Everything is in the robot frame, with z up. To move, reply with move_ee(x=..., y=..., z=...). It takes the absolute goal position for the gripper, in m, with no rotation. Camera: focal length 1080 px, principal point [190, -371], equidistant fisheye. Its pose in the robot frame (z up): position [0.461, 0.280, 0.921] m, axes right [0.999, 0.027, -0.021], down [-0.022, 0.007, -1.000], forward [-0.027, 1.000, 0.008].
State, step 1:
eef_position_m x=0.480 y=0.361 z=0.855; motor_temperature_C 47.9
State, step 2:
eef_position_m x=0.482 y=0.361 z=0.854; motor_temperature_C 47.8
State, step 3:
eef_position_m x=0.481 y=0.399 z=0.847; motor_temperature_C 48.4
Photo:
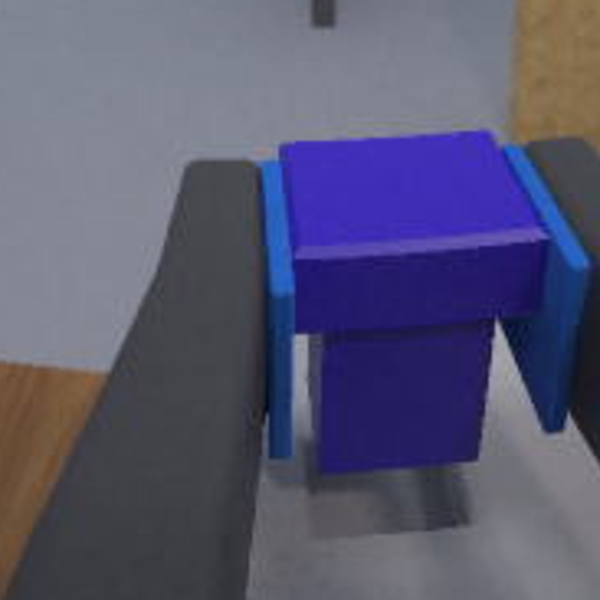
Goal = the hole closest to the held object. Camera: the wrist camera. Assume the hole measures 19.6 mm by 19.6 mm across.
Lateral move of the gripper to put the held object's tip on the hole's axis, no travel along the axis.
move_ee(x=0.481, y=0.399, z=0.847)
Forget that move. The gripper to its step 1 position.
move_ee(x=0.480, y=0.361, z=0.855)
